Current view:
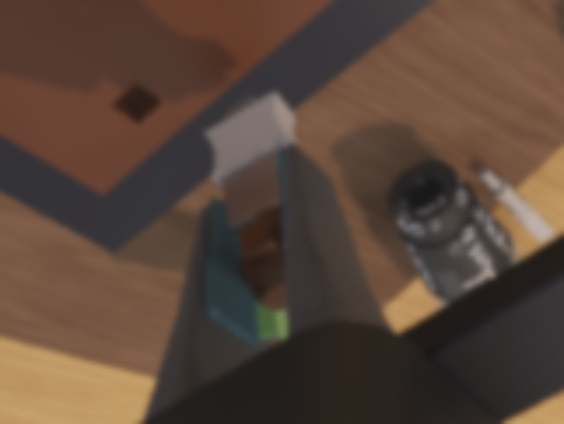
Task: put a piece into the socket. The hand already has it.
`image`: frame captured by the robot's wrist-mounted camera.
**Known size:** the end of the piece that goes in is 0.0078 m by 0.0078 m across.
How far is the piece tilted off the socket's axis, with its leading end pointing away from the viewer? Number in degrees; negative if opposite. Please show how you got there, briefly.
Leading end at (246, 107)
50 mm back along its center line: (283, 280)
If it were straight, that would be at (283, 280)
The difference has a component of 0.0 px toward the viewer
At about 3.5 px/mm, that's 0.0 / 3.5 = 0.0 mm
Its rear end leans asin(0.0 / 50) = 0° that way
Answer: 0
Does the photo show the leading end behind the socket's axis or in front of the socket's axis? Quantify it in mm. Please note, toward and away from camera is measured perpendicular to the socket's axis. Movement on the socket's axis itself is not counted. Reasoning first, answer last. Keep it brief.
Leading end at (246, 107), socket at (137, 103)
Gap along the axis ≈ 7.2 mm
Pushed straight in, it lands at (241, 88)
Its miss has a component of 0.6 px toward the viewer
Scale that way ≈ 3.45 px/mm
Offset = 0.6 / 3.45 = 0.2 mm
Answer: In front, 0.2 mm
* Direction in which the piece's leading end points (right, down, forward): [-0.07, -0.75, 0.66]
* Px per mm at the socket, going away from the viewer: 3.4
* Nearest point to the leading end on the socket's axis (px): (138, 123)
